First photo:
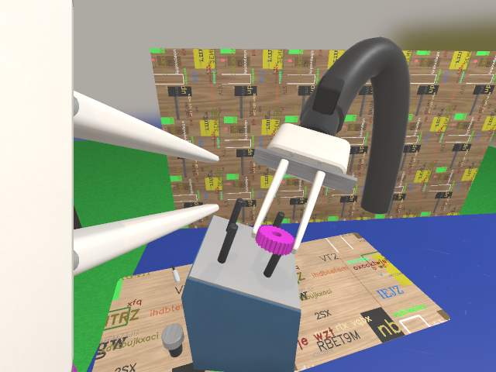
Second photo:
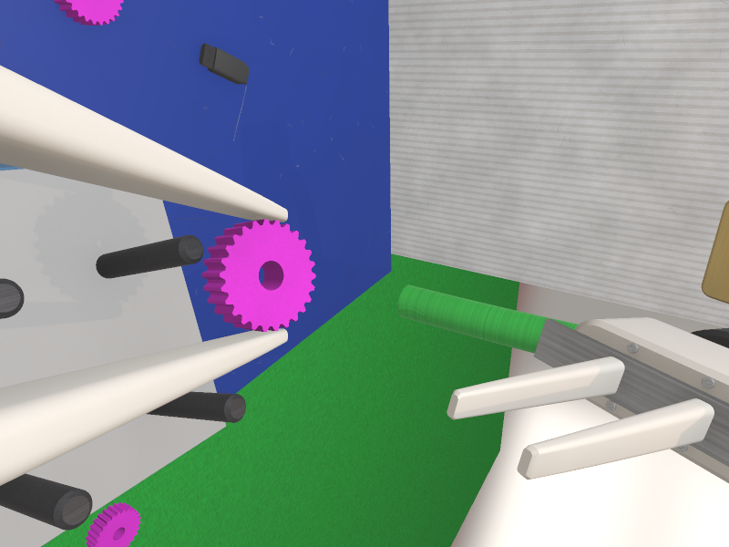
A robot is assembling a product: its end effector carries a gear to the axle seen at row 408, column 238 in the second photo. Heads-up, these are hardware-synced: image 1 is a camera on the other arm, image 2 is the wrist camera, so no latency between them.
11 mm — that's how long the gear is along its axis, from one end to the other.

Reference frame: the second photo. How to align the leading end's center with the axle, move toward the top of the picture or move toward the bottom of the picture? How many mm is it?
43 mm down
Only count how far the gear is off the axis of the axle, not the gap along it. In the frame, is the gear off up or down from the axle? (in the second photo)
up
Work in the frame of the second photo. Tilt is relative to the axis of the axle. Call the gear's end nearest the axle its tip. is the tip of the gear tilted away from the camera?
yes
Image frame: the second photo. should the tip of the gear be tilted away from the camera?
no
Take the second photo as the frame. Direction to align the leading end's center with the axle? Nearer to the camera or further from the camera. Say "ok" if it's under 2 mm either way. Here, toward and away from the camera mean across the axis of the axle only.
nearer
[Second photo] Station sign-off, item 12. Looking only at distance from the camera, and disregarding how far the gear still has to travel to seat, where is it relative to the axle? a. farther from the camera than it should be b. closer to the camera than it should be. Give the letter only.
a
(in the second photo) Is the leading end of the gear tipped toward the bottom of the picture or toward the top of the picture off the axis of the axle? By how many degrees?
6° up
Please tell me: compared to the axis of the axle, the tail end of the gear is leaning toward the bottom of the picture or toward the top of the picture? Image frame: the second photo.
down
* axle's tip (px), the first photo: (234, 225)
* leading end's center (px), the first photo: (273, 244)
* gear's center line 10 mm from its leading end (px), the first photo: (276, 235)
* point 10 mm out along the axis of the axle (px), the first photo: (237, 217)
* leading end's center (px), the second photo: (252, 275)
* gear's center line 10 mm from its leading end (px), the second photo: (269, 275)
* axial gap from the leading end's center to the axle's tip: 4 mm
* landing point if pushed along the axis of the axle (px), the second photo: (243, 276)
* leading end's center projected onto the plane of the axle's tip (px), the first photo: (271, 247)
